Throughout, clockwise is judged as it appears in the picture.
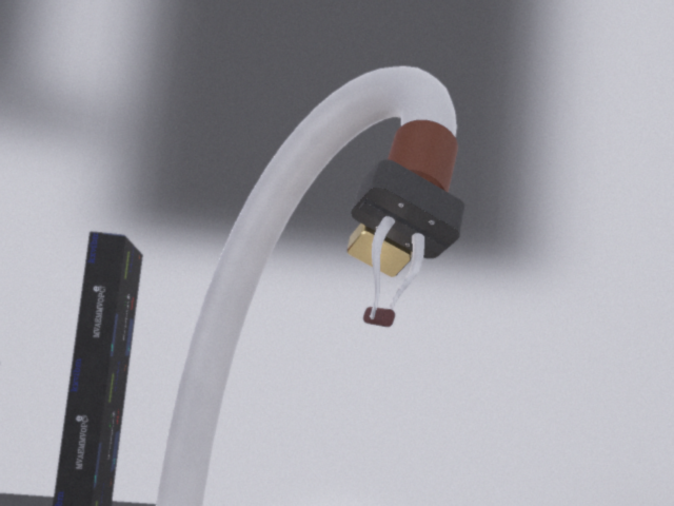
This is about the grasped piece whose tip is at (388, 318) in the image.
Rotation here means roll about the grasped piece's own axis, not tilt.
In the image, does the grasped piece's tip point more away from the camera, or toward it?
Toward
